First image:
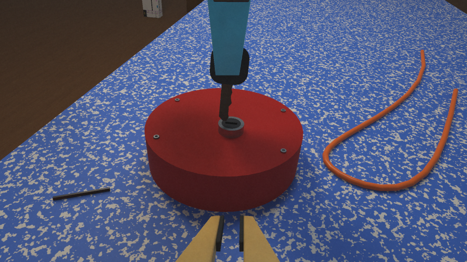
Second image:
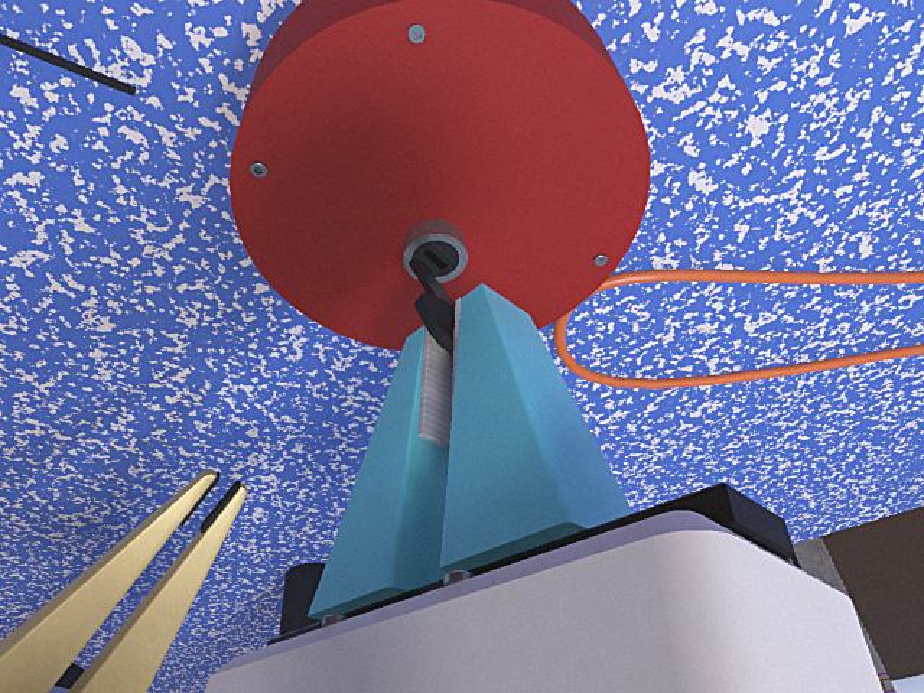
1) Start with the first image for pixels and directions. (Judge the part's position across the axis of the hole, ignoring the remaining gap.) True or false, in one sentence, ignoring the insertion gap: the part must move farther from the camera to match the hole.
True, it must move farther from the camera.
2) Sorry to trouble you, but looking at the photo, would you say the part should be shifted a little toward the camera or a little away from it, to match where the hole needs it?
away
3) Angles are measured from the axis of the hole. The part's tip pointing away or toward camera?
toward
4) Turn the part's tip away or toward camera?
away
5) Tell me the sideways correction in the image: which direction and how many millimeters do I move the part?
Right, 5.2 mm
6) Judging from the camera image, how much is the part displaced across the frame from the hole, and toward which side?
5.2 mm toward the left
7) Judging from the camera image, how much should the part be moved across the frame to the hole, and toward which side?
5.2 mm toward the right
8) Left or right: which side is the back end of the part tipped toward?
Right
